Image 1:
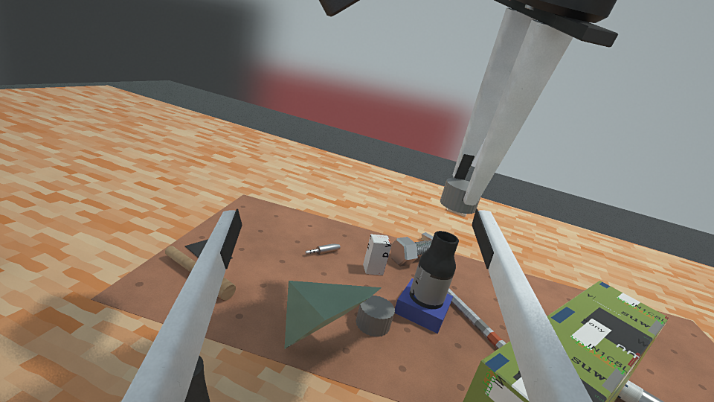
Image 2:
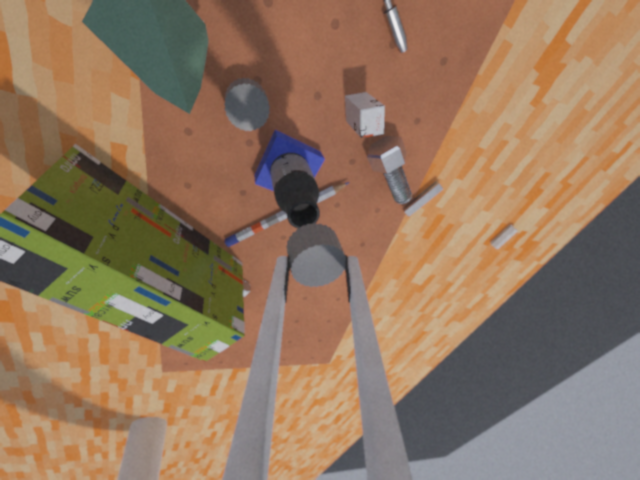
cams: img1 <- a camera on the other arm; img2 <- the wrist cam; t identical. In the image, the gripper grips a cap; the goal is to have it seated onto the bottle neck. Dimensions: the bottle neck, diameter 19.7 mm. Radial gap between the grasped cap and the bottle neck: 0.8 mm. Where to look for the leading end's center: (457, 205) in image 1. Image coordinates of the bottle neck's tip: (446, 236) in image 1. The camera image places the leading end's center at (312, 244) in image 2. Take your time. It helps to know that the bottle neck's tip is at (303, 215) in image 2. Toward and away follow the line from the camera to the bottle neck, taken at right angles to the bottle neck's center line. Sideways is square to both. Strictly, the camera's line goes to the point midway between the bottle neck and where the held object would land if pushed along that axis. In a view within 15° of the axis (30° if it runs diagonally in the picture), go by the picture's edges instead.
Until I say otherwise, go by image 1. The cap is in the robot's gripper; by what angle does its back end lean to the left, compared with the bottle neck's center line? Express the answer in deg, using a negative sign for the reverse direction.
0
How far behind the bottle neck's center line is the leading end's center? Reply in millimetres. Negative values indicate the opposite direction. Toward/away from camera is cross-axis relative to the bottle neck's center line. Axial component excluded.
-0.3
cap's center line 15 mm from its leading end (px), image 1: (463, 187)
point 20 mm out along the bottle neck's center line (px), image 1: (454, 214)
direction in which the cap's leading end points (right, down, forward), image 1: [-0.20, 0.90, 0.38]
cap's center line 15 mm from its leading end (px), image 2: (318, 264)
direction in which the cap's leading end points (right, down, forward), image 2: [-0.21, -0.63, 0.75]
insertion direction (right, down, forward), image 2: [-0.21, -0.63, 0.75]
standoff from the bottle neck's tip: 27.2 mm
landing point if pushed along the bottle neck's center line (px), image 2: (303, 216)
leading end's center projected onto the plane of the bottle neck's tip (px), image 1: (447, 237)
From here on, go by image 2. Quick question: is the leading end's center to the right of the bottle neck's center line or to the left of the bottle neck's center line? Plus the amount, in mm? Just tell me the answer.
left, 0.4 mm
